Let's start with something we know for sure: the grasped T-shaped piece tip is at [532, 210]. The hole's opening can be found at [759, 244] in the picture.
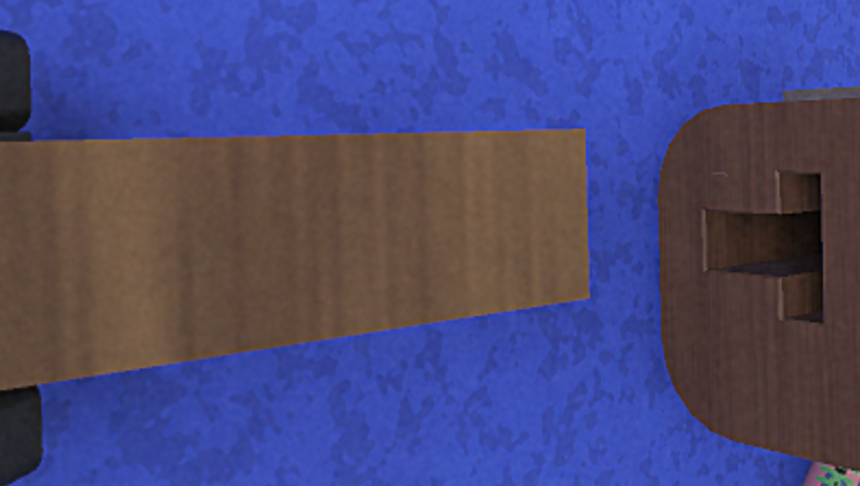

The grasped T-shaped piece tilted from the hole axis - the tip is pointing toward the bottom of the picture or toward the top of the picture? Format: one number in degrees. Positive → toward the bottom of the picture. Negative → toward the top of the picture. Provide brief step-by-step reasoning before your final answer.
Tip at [532, 210]
50 mm back along its center line: [63, 249]
If it were straight, that would be at [63, 249]
The difference has a component of 0.0 px toward the top of the picture
At about 12.33 px/mm, that's 0.0 / 12.33 = 0.0 mm
Its back end leans asin(0.0 / 50) = 0° that way
Answer: 0

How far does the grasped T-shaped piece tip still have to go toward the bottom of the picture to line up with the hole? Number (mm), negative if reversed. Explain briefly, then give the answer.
Tip at [532, 210], hole at [759, 244]
Gap along the axis ≈ 36.2 mm
Pushed straight in, it lands at [743, 193]
Its miss has a component of 52.7 px toward the top of the picture
Scale that way ≈ 7.73 px/mm
Offset = 52.7 / 7.73 = 6.8 mm
Answer: 6.8

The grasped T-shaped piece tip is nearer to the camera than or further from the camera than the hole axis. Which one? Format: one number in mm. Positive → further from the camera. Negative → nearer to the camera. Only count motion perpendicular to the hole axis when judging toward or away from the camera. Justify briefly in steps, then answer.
Tip at [532, 210], hole at [759, 244]
Gap along the axis ≈ 36.2 mm
Pushed straight in, it lands at [743, 193]
Its miss has a component of 9.9 px further from the camera
Scale that way ≈ 6.11 px/mm
Offset = 9.9 / 6.11 = 1.6 mm
Answer: 1.6

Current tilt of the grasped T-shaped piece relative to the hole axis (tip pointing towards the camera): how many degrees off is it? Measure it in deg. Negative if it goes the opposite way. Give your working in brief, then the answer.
If it were straight, the grasped T-shaped piece would be seen about 50° from end-on
It's seen about 50° from end-on
Its back end leans 50 - 50 = 0°
Answer: 0
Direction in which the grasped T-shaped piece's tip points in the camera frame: [0.77, -0.03, 0.64]
